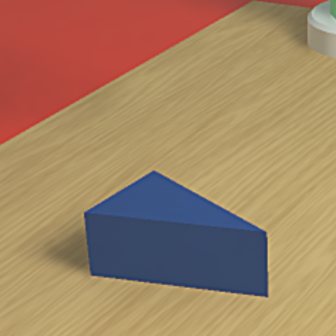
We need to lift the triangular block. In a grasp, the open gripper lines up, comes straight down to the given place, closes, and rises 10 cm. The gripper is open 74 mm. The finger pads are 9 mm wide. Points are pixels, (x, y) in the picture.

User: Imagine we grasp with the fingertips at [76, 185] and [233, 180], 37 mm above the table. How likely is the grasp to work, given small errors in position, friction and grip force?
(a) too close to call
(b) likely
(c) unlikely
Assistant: c
